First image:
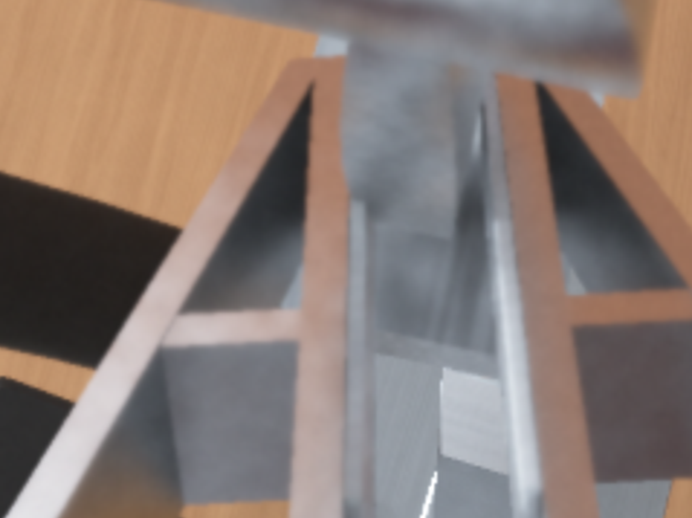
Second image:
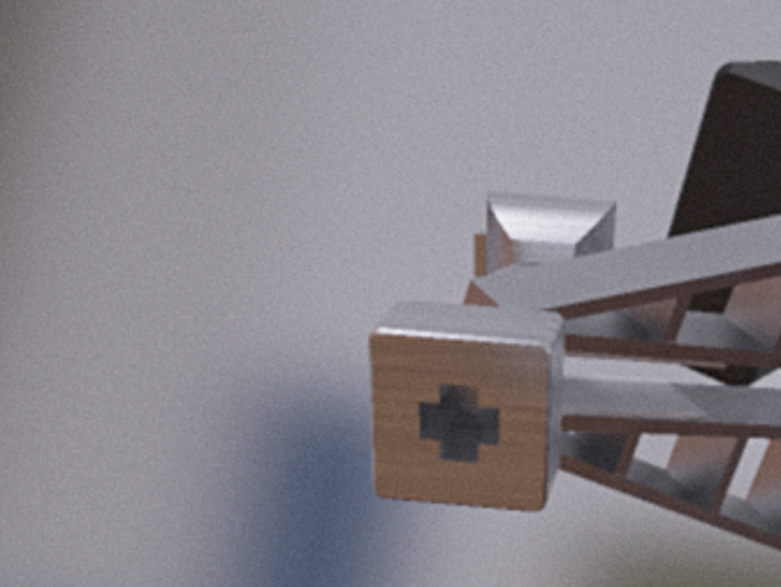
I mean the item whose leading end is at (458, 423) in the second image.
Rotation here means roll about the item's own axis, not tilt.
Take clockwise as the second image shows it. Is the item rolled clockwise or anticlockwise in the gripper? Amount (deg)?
Anticlockwise, 15 degrees
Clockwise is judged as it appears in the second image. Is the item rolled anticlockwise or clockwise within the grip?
Anticlockwise
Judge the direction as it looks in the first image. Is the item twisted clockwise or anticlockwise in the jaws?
Clockwise
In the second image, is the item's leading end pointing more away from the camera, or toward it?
Toward
